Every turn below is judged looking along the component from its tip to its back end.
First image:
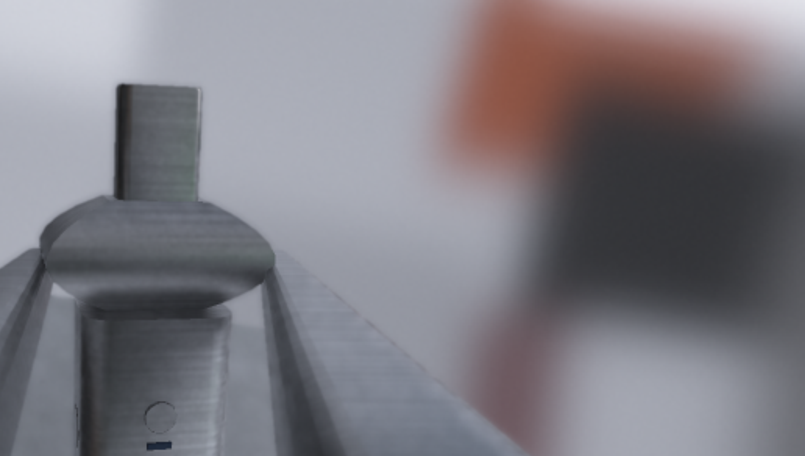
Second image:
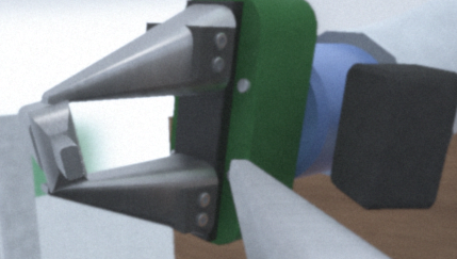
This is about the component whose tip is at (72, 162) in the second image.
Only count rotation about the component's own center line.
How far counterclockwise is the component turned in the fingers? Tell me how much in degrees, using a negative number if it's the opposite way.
+15

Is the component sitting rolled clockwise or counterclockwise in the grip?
counterclockwise

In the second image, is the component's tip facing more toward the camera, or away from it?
toward
